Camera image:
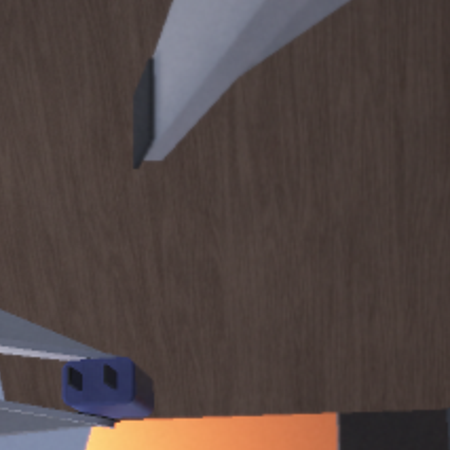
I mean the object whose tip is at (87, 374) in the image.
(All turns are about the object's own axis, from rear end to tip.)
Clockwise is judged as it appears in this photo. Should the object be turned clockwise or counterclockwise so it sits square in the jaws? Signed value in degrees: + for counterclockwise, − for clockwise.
-13
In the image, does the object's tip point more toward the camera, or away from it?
Toward
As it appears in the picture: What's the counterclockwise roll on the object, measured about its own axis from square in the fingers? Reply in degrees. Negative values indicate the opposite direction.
13
